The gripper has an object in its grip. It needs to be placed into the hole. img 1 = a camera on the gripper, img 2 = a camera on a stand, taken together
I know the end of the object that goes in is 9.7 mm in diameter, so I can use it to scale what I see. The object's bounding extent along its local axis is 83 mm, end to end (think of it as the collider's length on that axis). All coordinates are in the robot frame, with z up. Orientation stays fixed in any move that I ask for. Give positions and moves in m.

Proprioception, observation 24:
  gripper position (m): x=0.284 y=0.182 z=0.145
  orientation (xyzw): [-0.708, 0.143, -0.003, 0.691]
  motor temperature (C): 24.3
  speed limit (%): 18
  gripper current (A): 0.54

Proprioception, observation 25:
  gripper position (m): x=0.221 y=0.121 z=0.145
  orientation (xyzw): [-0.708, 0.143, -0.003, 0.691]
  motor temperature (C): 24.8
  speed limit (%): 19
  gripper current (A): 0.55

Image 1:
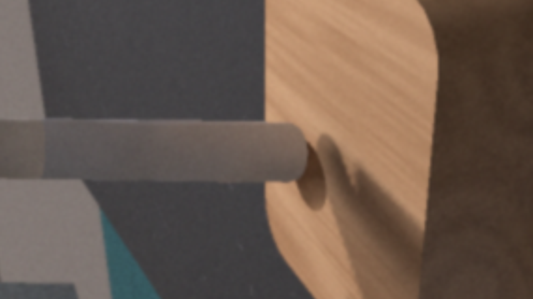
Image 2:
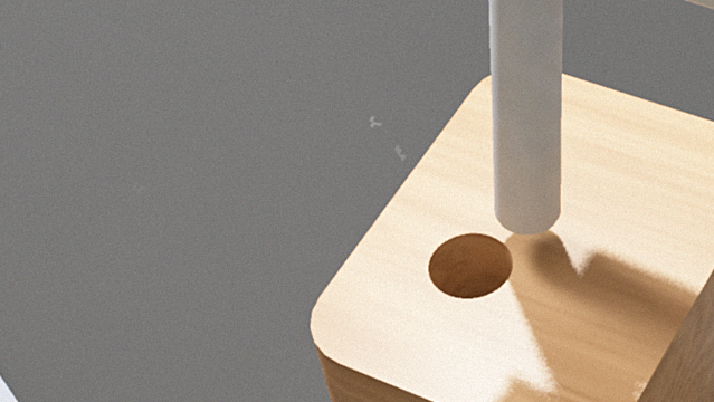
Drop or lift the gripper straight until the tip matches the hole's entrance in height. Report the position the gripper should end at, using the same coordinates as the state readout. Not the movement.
x=0.221 y=0.121 z=0.140

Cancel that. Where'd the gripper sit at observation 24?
x=0.284 y=0.182 z=0.145

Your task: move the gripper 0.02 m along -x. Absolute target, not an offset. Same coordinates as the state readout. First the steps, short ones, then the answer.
Now at x=0.221 y=0.121 z=0.145
Move by x=-0.020 y=0.000 z=0.000
x: 0.221 - 0.020 = 0.201
y: 0.121 + 0.000 = 0.121
z: 0.145 + 0.000 = 0.145
Final answer: x=0.201 y=0.121 z=0.145
